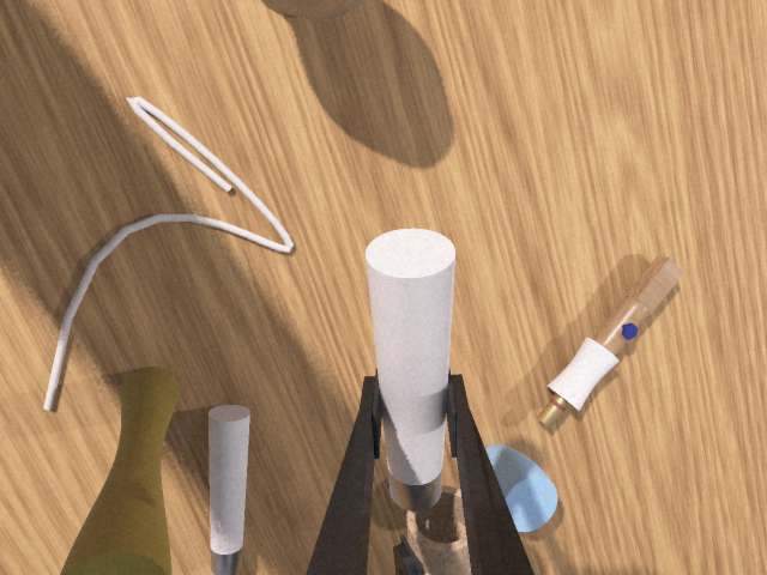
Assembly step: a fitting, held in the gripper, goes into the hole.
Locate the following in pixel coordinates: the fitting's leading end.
[415, 489]
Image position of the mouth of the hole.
[443, 516]
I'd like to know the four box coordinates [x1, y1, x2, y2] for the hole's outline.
[415, 492, 472, 543]
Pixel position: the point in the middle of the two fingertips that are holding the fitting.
[413, 388]
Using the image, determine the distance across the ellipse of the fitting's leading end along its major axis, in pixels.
49
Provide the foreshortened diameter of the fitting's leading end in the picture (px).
42
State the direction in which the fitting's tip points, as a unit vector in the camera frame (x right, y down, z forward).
[0.04, 0.80, 0.60]
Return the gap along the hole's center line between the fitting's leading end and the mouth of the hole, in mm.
10.7
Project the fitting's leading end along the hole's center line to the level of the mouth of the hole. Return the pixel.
[416, 513]
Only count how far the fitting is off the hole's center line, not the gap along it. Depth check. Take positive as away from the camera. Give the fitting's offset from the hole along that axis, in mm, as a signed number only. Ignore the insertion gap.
+1.0
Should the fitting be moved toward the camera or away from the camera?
toward the camera
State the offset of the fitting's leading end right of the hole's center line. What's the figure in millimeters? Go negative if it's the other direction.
-7.6
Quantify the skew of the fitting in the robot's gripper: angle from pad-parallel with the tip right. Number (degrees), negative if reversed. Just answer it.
0
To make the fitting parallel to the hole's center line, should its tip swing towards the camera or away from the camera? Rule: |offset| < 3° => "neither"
neither
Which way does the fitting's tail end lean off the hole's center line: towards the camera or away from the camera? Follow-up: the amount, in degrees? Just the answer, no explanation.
0°
